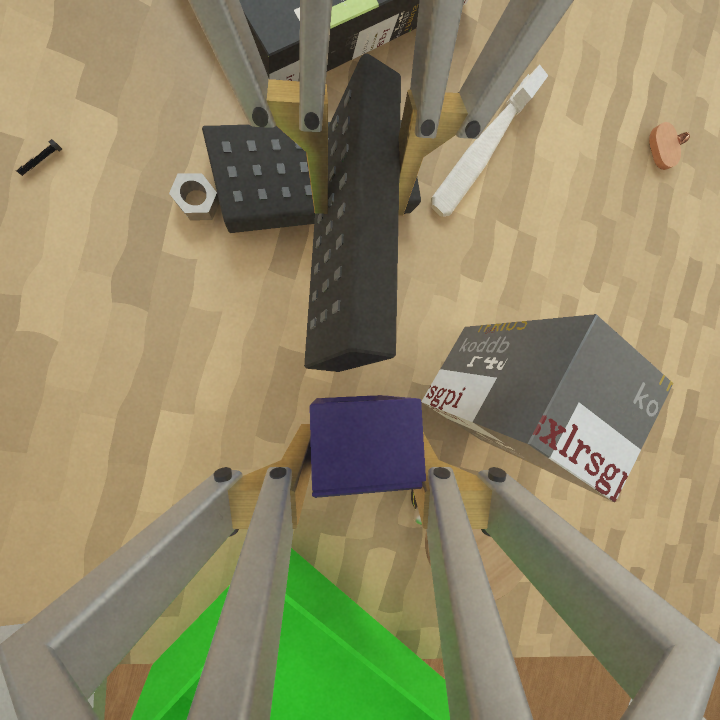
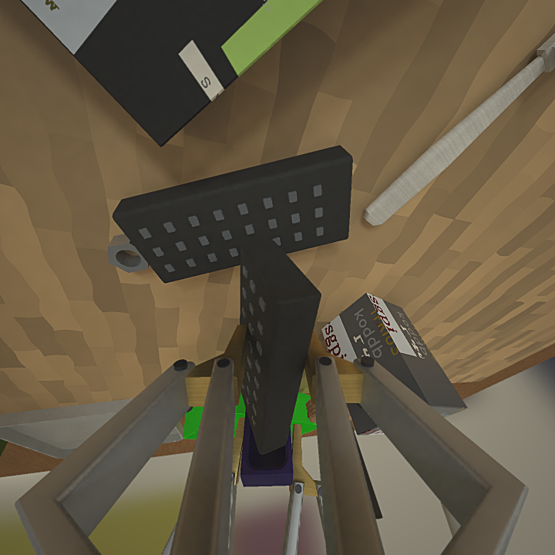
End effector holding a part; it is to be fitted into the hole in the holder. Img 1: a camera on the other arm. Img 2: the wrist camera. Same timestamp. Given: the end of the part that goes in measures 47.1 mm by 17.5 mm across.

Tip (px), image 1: (343, 363)
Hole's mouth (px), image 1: (355, 398)
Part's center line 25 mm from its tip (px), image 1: (346, 300)
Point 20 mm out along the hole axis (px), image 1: (353, 345)
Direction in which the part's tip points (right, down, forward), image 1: [-0.04, 0.98, -0.17]
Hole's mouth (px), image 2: (267, 419)
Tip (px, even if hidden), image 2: (260, 411)
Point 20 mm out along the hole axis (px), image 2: (266, 405)
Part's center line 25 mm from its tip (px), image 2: (263, 389)
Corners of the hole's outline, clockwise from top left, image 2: (252, 382), (282, 382), (286, 465), (247, 466)
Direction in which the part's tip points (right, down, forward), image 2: [-0.09, 0.84, 0.54]
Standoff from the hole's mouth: 13 mm
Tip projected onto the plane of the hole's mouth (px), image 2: (261, 420)
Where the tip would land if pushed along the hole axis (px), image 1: (345, 398)
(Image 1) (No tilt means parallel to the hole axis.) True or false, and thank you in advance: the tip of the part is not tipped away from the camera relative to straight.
True
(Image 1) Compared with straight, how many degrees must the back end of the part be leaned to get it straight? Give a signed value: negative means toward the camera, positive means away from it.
-5°
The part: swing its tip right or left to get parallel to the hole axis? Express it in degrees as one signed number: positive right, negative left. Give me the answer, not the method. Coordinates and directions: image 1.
+5
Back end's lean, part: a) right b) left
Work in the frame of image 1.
a
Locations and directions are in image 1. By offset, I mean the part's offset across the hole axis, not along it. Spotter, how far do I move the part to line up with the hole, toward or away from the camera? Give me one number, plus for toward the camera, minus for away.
-1 mm
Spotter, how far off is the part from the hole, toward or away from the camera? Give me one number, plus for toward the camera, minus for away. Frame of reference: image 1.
+1 mm
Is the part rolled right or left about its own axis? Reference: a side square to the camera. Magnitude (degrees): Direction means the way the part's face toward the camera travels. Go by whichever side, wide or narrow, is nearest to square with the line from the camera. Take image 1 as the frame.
24° right
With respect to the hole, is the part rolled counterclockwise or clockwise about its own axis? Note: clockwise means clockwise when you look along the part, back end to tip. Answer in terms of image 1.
Counterclockwise
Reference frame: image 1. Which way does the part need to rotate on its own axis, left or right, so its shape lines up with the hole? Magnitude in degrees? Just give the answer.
21° left
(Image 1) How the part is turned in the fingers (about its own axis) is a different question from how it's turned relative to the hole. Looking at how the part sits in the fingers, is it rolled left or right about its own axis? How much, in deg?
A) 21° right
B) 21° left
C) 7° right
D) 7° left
A
